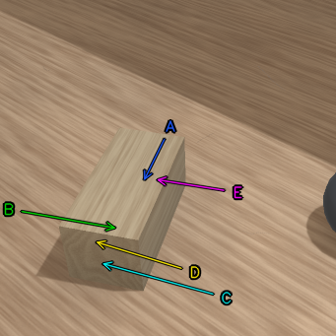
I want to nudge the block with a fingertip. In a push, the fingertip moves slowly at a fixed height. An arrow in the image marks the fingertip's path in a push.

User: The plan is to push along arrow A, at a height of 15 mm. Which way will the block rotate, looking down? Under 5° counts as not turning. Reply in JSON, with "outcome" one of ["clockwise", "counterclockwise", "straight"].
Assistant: {"outcome": "straight"}

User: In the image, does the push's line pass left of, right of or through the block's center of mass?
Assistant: Through it

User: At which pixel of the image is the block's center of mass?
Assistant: (130, 202)

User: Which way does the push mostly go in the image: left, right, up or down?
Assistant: down

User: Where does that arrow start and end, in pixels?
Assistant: From (164, 139) to (144, 179)
